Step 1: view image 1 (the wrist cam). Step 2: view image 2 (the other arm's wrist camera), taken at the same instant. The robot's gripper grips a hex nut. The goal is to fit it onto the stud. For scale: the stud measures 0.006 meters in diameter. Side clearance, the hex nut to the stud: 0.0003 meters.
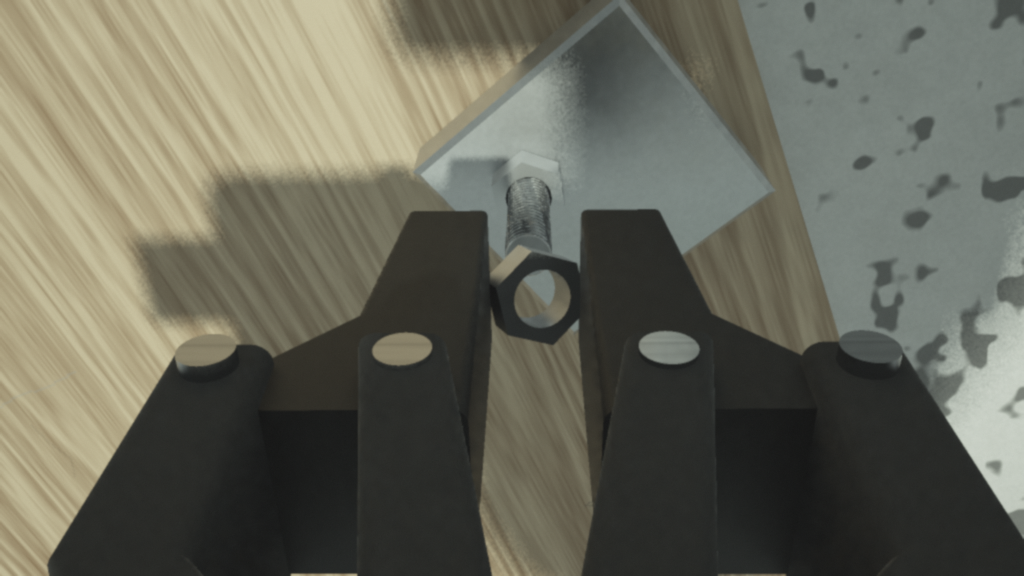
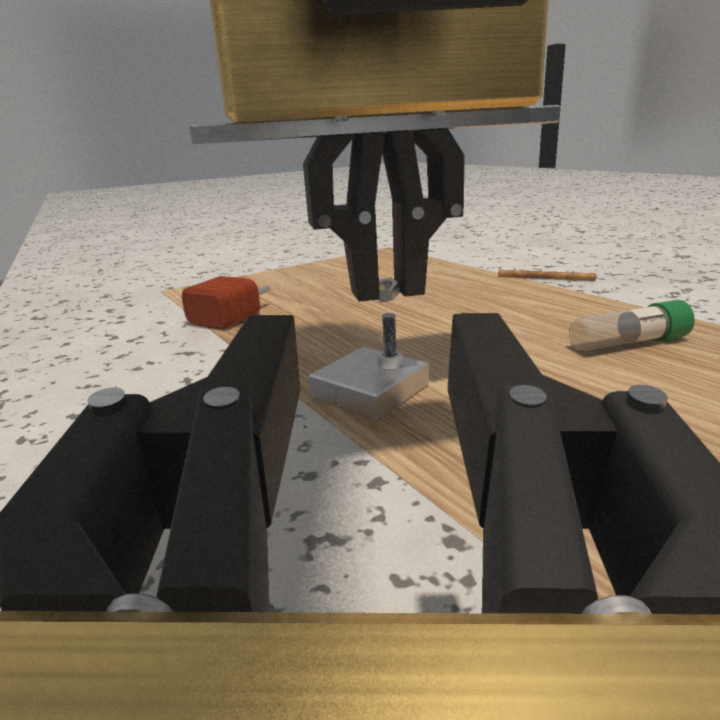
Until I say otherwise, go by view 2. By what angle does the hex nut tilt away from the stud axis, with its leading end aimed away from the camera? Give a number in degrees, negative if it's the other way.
21
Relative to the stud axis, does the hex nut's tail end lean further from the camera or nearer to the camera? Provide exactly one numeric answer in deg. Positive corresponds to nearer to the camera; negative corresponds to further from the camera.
21
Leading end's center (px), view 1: (528, 290)
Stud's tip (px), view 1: (528, 256)
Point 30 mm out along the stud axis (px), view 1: (527, 397)
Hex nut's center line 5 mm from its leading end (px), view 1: (542, 298)
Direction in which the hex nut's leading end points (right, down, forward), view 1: [-0.29, -0.19, 0.94]
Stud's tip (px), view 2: (388, 314)
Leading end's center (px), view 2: (387, 294)
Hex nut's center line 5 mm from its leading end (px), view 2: (384, 285)
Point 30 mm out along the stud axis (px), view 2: (386, 243)
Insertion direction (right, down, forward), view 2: [0.05, 0.92, 0.39]
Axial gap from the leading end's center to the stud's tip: 8.8 mm
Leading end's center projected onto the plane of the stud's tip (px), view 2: (388, 314)
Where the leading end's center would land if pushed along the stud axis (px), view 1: (528, 255)
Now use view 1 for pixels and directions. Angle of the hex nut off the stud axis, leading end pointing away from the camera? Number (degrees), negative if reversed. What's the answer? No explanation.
17
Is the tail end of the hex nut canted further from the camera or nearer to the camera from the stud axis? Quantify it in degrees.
17° nearer
